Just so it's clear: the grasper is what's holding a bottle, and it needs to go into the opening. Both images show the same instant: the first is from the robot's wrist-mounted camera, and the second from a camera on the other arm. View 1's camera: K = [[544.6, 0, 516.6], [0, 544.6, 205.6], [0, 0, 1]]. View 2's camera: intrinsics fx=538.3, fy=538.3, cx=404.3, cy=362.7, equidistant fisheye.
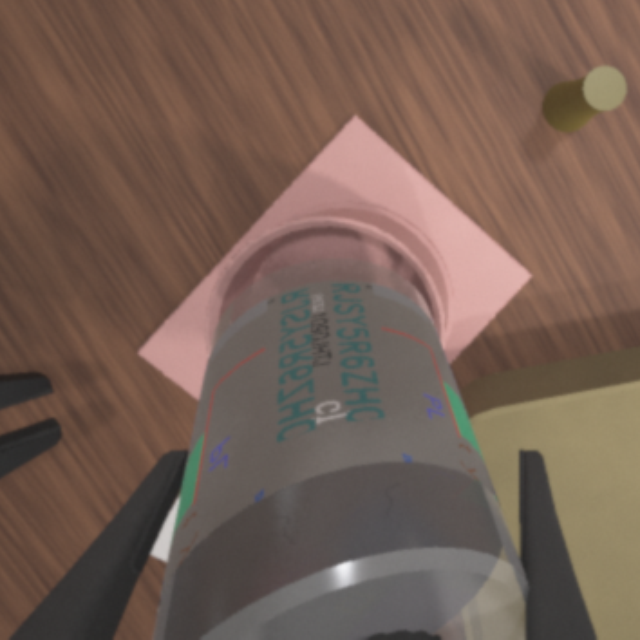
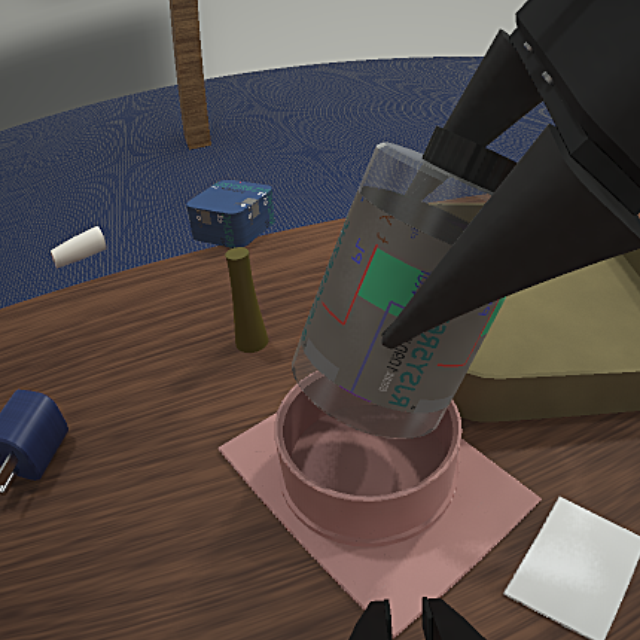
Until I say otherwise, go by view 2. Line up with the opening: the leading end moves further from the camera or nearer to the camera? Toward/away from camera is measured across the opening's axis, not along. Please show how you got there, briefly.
View 2: leading end at (366, 390), opening at (367, 421)
View 1: leading end at (328, 344), opening at (327, 333)
Let g be the gap along the axis, d the offset away from view 2's camera, and s the offset to the right in view 2
s ≈ -0.5 mm
In view 2 it looks 12.2 mm out along the axis: 0.66 g + 0.75 d = 12.2
In view 1 it looks 2.4 mm out along the axis: 0.39 g - 0.65 d + 0.65 s = 2.4
Solving: g = 13.8 mm, d = 4.1 mm
=> Nearer
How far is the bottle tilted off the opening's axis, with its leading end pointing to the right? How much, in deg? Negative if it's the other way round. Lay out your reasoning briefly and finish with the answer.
Leading end at (366, 390)
50 mm back along its center line: (417, 276)
If it were straight, that would be at (365, 282)
The difference has a component of 54.0 px to the right
At about 2.93 px/mm, that's 54.0 / 2.93 = 18.4 mm
Its back end leans asin(18.4 / 50) = 22° that way, so its leading end points to the left
=> -22
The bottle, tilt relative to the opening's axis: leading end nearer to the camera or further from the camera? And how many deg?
Nearer, 14°
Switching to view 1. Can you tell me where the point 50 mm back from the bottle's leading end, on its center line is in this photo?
(341, 488)
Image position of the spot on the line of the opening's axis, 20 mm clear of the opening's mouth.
(308, 355)
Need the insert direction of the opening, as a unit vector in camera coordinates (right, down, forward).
[-0.09, -0.09, 0.99]
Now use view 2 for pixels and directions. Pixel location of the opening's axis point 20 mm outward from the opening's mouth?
(367, 386)
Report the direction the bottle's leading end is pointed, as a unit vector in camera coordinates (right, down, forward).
[-0.39, 0.82, 0.41]
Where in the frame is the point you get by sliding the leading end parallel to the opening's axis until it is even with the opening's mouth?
(366, 414)
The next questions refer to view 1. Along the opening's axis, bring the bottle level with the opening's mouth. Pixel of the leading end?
(339, 330)
